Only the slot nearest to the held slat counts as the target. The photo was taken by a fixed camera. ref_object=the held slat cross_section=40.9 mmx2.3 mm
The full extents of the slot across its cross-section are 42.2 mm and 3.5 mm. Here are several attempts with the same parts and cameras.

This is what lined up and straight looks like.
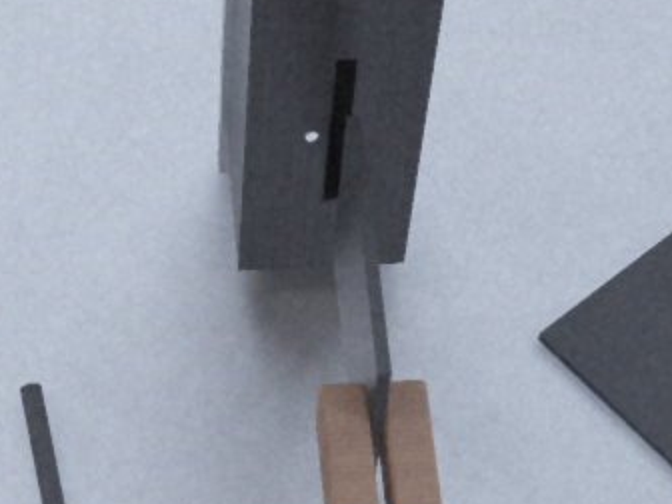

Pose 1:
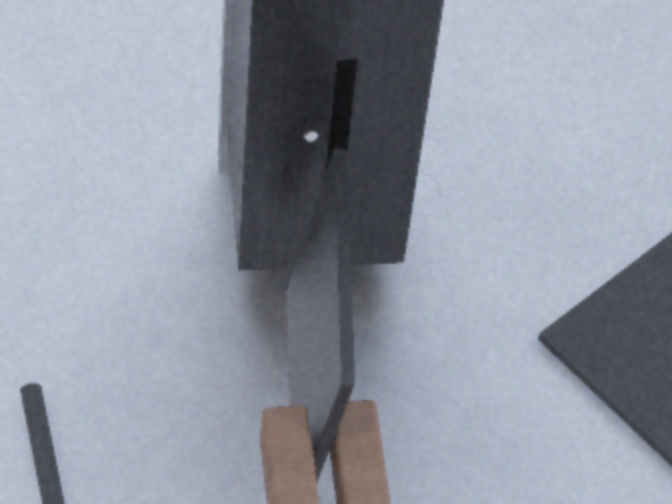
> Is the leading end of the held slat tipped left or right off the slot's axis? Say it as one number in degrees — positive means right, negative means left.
4

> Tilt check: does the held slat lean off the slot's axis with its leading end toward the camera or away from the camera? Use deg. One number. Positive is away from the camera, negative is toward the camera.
6

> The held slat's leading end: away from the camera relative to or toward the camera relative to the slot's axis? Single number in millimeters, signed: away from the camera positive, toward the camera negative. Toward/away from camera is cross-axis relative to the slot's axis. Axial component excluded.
15.7

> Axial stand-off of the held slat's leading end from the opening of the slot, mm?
7.4 mm
